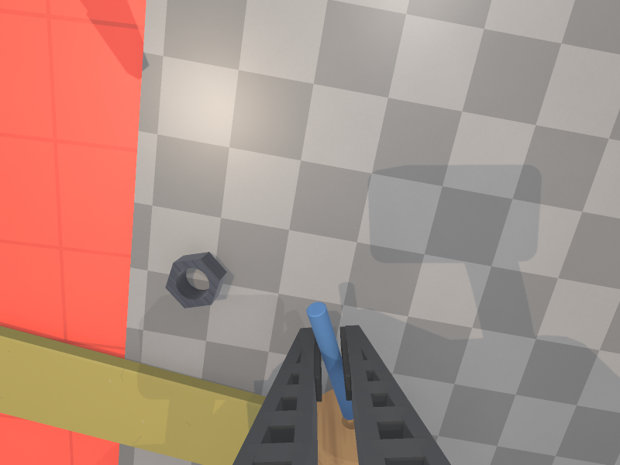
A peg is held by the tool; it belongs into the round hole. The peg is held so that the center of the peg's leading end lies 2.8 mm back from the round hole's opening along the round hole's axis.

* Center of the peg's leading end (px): (349, 412)
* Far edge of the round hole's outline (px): (352, 413)
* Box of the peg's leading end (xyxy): [342, 404, 357, 420]
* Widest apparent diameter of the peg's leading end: 16 px
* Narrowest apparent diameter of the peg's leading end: 15 px
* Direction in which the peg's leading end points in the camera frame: [0.24, 0.84, 0.49]
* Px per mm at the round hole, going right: 3.1
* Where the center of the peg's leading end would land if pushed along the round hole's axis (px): (350, 419)
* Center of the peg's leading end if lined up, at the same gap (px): (352, 413)

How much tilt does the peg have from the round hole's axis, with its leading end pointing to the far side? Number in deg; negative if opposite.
19

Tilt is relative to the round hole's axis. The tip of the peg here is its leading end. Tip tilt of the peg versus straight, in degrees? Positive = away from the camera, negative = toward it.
+19°

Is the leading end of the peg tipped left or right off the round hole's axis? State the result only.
Right
